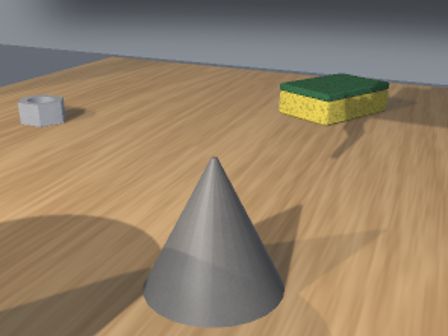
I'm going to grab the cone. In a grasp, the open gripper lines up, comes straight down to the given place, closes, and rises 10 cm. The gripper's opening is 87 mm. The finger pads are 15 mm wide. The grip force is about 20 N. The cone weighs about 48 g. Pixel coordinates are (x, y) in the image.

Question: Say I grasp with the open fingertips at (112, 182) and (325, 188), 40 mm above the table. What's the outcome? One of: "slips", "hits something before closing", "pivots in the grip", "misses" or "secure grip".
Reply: slips
